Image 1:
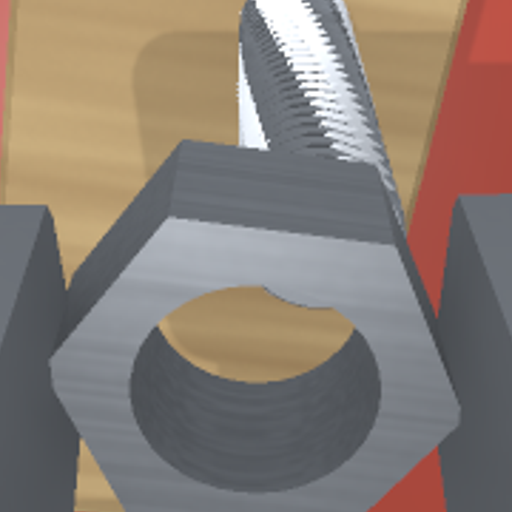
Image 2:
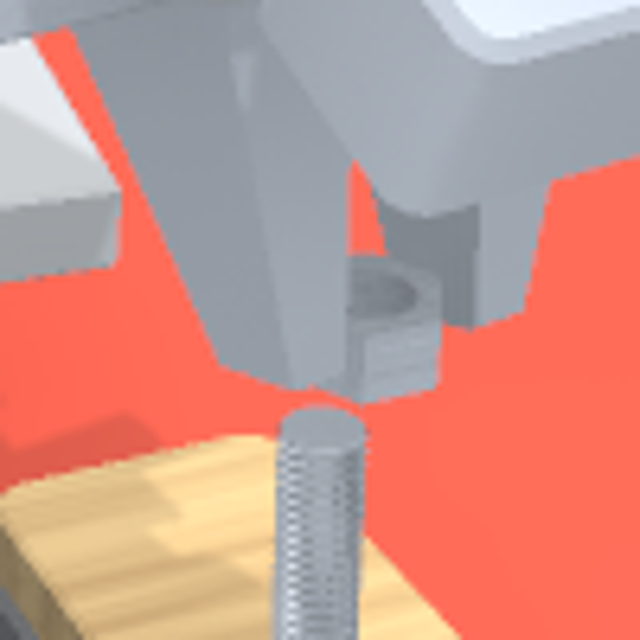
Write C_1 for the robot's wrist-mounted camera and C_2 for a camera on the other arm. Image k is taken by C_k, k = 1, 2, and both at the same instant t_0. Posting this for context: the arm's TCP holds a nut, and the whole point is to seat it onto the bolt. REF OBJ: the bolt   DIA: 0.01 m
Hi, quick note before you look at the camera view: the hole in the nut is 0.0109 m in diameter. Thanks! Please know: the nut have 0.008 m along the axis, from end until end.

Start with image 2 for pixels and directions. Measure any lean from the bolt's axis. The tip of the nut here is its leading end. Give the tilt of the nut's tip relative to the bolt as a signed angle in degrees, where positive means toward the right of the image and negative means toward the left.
-2°

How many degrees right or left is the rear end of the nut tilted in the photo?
2° right.

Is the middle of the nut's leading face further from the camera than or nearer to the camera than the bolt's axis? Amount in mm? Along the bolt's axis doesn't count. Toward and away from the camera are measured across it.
Further, 1.4 mm

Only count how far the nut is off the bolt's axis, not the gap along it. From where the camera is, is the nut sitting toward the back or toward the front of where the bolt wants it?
back
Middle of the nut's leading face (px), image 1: x=256, y=293
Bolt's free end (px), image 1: x=323, y=241
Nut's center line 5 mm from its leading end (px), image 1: x=255, y=348
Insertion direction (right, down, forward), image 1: [-0.01, -0.44, 0.90]
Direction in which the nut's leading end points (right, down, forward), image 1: [0.01, -0.41, 0.91]
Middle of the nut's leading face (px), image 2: x=361, y=361
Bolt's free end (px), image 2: x=322, y=427
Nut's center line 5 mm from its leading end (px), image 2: x=365, y=321
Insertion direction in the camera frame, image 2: [-0.02, 0.95, 0.31]
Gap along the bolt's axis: 7.5 mm
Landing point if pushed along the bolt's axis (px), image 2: x=359, y=423
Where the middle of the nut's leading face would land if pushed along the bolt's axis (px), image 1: x=255, y=221

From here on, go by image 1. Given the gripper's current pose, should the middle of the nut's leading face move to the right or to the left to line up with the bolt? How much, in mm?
Right, 3.8 mm

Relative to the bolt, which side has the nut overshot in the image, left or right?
Left
